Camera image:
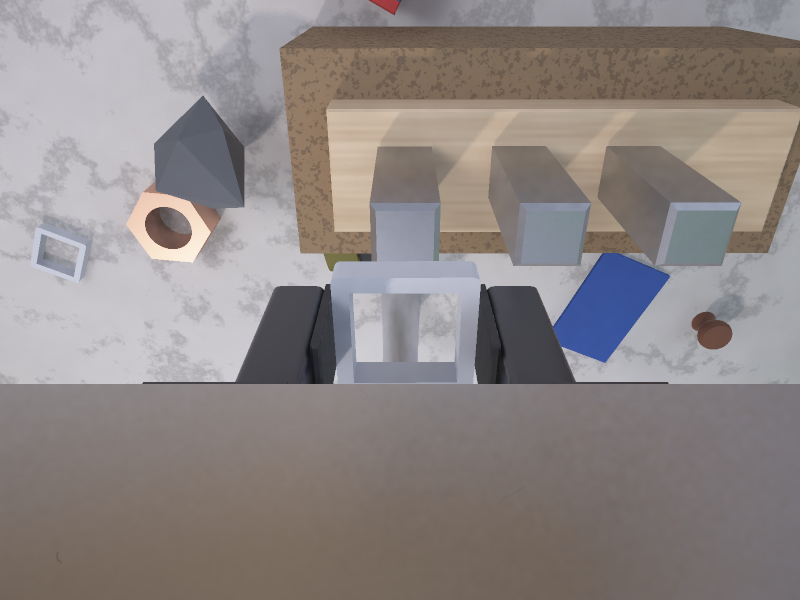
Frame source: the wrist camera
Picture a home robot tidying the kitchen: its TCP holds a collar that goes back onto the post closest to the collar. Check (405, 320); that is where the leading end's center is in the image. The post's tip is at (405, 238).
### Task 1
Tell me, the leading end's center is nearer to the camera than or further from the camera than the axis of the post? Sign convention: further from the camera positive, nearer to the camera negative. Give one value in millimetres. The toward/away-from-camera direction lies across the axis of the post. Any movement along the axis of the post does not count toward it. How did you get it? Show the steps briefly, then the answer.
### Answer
Leading end at (405, 320), post at (405, 238)
Gap along the axis ≈ 42.5 mm
Pushed straight on, it lands at (405, 234)
Its miss has a component of 3.1 px nearer to the camera
Scale that way ≈ 3.41 px/mm
Offset = 3.1 / 3.41 = 0.9 mm
Answer: -0.9
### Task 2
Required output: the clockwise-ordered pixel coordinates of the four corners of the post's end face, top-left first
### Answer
(375, 211), (434, 210), (433, 263), (377, 263)
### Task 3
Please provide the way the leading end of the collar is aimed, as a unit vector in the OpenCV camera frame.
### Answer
[0.00, -0.50, 0.87]
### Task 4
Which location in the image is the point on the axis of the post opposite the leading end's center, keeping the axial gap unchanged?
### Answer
(405, 324)
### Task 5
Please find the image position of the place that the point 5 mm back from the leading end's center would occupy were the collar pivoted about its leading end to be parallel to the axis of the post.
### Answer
(405, 334)
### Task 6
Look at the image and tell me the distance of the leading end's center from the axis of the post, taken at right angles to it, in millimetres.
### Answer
0.9 mm
